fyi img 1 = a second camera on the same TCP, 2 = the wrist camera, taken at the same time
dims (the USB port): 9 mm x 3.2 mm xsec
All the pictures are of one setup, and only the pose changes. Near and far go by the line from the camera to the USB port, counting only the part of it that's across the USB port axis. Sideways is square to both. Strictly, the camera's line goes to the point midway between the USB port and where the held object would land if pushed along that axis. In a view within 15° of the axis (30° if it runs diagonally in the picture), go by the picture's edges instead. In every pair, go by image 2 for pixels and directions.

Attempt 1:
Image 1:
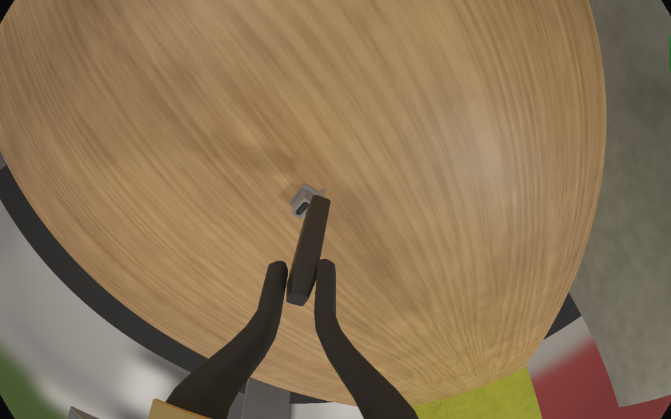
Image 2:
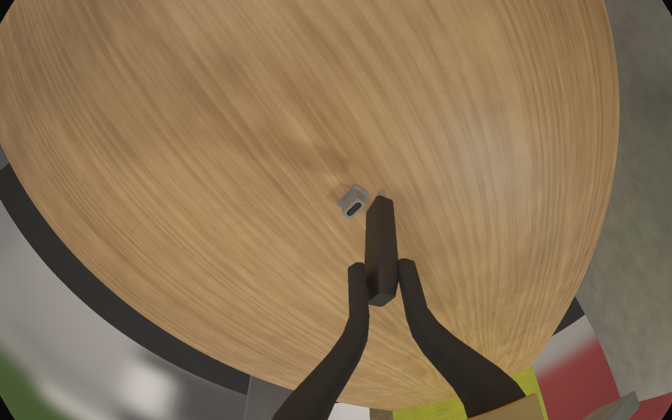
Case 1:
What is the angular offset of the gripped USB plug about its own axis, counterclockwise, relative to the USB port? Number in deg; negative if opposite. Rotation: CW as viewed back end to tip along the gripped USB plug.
18
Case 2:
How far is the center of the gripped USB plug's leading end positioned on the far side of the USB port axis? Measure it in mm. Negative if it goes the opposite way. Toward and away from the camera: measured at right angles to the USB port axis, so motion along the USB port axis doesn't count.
-9
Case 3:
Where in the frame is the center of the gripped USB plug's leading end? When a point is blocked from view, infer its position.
(378, 195)
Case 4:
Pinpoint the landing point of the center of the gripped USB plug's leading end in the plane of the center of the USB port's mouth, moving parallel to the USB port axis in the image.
(376, 187)
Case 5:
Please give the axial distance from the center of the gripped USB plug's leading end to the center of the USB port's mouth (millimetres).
6 mm

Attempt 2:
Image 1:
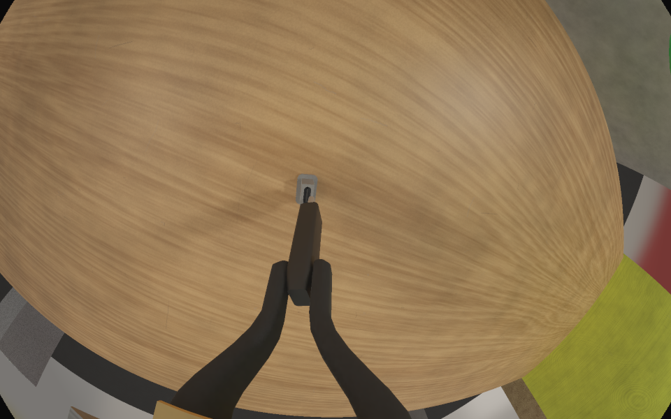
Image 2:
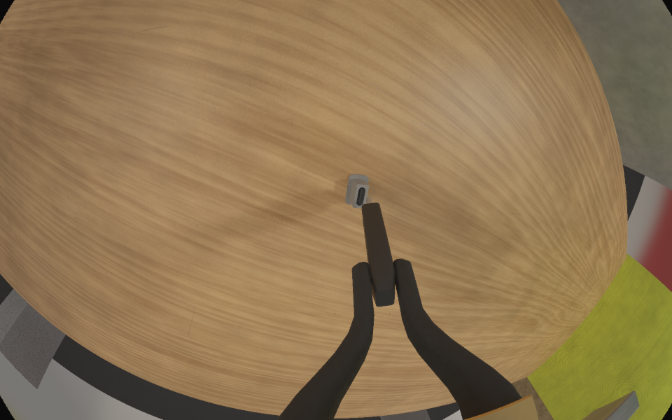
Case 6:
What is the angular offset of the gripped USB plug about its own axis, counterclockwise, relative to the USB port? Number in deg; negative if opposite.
17
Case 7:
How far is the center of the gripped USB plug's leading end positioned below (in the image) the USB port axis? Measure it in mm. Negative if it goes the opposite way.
1
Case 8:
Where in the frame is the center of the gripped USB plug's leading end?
(369, 204)
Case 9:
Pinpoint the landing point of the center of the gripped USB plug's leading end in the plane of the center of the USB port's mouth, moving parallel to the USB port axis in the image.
(365, 198)
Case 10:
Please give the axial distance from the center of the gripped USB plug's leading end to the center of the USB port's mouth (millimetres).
6 mm

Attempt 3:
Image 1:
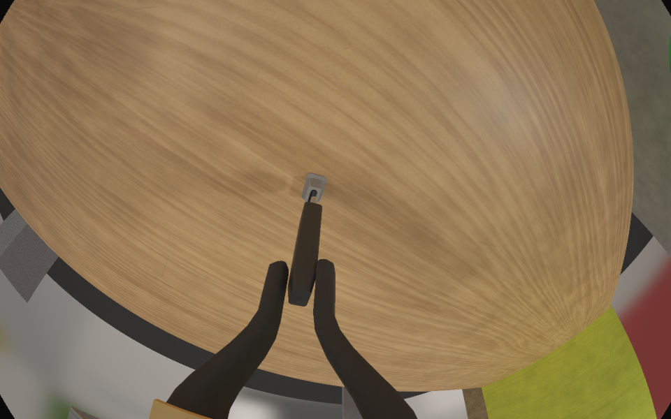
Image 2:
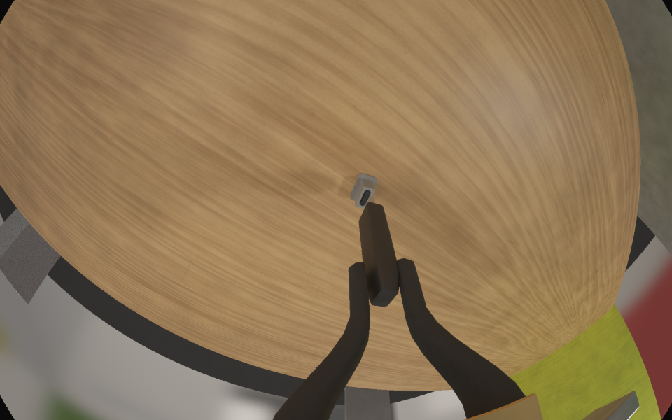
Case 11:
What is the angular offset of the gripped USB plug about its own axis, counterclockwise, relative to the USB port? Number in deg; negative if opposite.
1
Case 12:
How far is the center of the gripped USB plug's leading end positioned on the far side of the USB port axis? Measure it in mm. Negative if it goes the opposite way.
-1
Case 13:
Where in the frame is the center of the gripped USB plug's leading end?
(368, 204)
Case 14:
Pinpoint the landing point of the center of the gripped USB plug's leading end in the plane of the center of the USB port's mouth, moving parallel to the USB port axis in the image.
(367, 195)
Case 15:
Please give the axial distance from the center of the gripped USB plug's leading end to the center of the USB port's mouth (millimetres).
8 mm

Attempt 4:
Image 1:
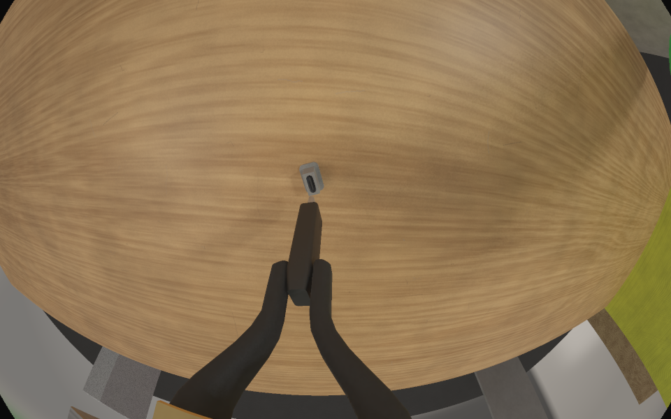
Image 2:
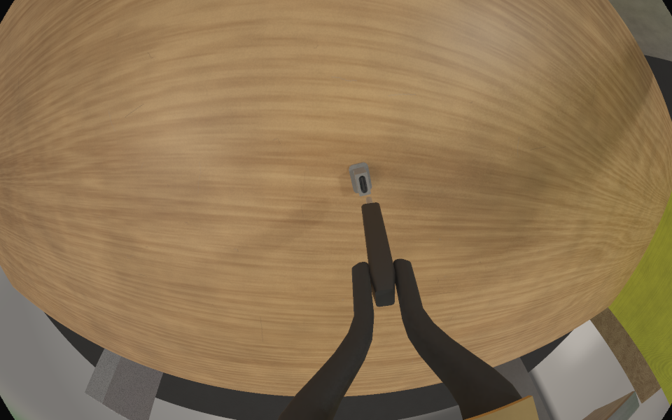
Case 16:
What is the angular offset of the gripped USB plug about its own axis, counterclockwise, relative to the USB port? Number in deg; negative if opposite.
-4
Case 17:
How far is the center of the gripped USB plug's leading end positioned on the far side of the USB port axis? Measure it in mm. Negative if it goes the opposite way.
4
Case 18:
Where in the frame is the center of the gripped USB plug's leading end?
(369, 204)
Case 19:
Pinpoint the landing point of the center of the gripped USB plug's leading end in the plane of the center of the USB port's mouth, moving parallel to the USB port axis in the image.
(364, 192)
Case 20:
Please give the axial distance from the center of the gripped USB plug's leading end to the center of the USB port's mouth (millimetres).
12 mm
